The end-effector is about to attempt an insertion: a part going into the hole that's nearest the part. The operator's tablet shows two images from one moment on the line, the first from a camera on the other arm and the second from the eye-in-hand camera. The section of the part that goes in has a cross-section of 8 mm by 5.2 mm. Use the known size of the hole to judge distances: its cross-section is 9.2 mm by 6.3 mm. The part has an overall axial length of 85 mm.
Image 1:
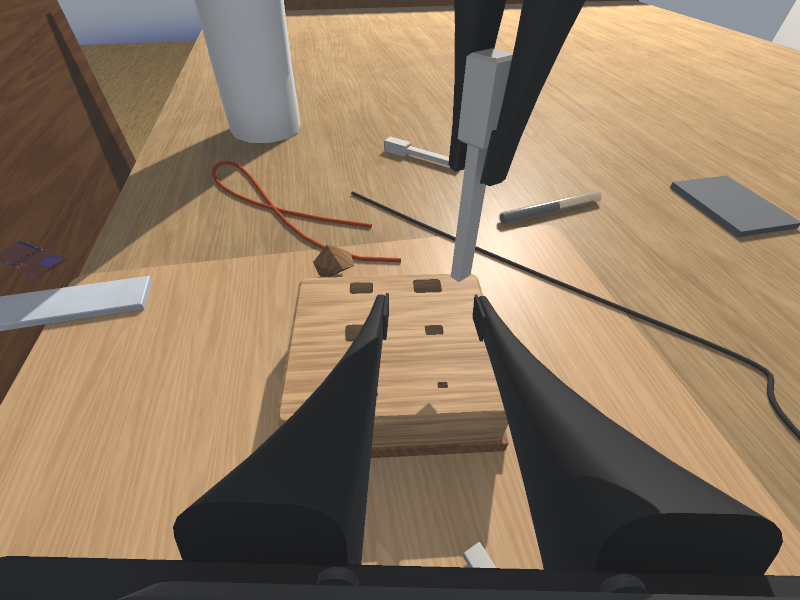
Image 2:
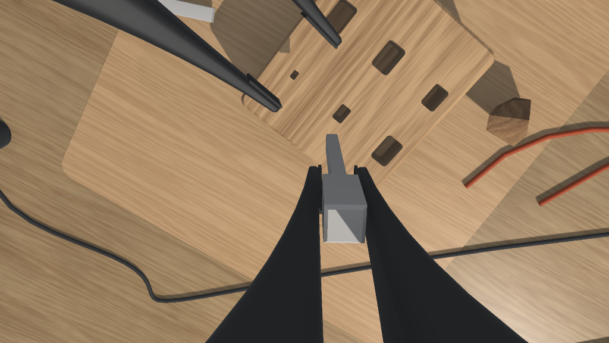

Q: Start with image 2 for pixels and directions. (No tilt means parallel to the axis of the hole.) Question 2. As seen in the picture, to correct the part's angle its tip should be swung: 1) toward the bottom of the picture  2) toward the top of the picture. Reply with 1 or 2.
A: 1

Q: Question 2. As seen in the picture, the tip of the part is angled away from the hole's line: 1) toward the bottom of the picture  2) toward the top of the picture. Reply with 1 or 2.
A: 2

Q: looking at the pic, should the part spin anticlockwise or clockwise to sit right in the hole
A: clockwise

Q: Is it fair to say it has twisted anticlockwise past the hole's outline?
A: Yes

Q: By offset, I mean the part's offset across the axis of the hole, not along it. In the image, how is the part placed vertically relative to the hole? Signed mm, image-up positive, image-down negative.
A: -7.4 mm

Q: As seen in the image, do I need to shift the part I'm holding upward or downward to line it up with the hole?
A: upward

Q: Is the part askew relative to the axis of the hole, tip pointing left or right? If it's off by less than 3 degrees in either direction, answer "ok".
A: ok

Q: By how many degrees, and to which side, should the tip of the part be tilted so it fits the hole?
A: 2° to the right
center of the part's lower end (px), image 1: (460, 275)
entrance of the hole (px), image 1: (434, 329)
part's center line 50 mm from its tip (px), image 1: (477, 166)
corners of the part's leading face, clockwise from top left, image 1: (450, 276), (462, 269), (471, 275), (458, 282)
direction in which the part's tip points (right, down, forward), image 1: [-0.01, 0.73, 0.68]
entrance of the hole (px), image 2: (341, 113)
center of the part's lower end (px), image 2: (331, 142)
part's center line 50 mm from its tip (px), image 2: (337, 180)
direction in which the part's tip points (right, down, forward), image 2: [0.02, -0.32, 0.95]
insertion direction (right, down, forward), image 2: [0.06, -0.29, 0.95]
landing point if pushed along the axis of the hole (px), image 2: (331, 127)
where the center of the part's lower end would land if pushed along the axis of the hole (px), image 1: (451, 328)

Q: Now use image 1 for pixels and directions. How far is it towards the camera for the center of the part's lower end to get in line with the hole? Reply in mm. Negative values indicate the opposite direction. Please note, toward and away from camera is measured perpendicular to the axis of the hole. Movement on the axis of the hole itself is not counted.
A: 2.6
